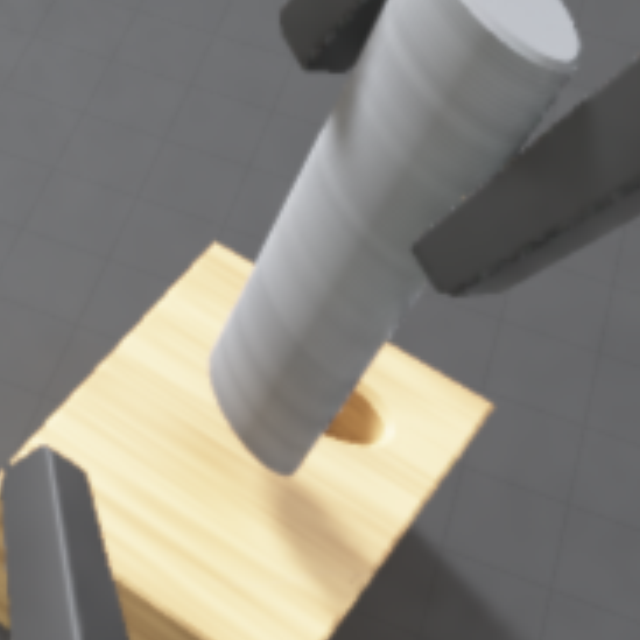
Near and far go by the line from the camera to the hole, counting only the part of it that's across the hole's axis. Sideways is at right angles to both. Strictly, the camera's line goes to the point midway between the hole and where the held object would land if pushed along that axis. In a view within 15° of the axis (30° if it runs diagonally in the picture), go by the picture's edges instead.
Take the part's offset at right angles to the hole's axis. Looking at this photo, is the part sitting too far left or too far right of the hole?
It's sitting too far left.
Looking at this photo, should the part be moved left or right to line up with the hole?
It should be moved right.
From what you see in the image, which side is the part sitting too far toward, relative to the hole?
The left
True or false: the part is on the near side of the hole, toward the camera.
True
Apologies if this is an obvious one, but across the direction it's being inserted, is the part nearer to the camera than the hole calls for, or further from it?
nearer
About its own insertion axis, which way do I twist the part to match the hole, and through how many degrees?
Counterclockwise, through 31 degrees.
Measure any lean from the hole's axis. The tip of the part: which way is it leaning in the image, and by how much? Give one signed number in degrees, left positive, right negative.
3°
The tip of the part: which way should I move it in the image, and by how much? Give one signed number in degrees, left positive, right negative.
-3°
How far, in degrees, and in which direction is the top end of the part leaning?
3° to the right
